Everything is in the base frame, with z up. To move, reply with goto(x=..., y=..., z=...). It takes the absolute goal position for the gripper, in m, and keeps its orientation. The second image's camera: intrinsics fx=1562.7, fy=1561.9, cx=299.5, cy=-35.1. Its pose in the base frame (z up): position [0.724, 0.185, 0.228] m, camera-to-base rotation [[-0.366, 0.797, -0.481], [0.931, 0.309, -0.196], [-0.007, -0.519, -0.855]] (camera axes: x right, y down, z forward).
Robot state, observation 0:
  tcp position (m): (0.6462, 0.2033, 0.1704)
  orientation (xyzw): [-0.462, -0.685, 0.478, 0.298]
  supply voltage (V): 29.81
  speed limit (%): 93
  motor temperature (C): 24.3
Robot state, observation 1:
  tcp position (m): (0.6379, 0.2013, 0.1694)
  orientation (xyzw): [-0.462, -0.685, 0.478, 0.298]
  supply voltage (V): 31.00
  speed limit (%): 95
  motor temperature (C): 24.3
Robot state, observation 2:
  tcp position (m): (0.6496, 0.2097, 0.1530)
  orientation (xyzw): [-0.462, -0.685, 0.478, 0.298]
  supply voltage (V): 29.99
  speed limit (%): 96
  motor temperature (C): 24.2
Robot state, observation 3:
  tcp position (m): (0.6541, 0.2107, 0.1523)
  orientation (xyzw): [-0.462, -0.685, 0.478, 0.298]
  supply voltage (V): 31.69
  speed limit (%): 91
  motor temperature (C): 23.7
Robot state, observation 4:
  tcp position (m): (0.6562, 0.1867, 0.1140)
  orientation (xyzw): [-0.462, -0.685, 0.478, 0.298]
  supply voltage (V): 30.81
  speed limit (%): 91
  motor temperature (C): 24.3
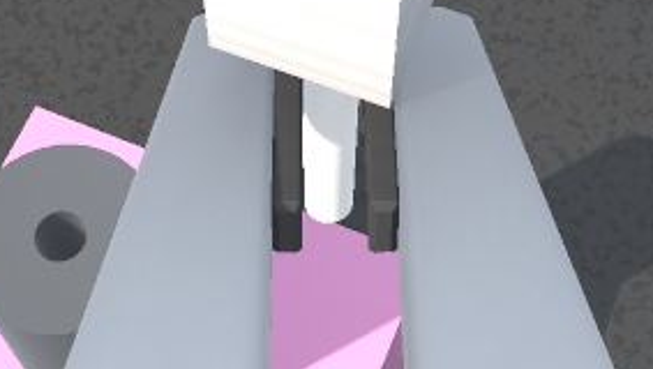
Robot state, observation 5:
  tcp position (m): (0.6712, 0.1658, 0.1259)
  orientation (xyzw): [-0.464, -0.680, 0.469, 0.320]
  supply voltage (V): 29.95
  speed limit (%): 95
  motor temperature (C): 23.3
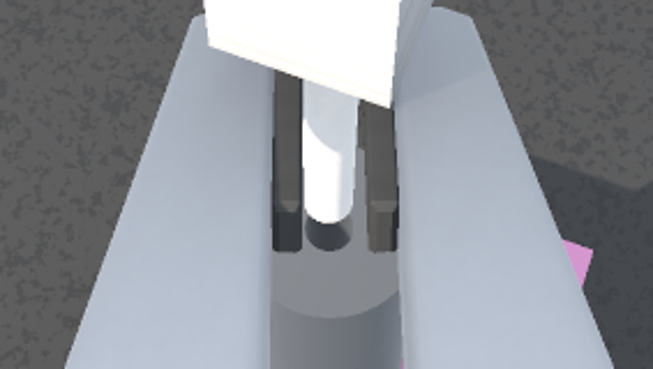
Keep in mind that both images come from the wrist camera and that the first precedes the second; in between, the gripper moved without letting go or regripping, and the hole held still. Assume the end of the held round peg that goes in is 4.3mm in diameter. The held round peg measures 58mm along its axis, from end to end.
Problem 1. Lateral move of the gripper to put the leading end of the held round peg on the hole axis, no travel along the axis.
goto(x=0.6691, y=0.1652, z=0.1259)

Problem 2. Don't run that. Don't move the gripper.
goto(x=0.6712, y=0.1658, z=0.1259)
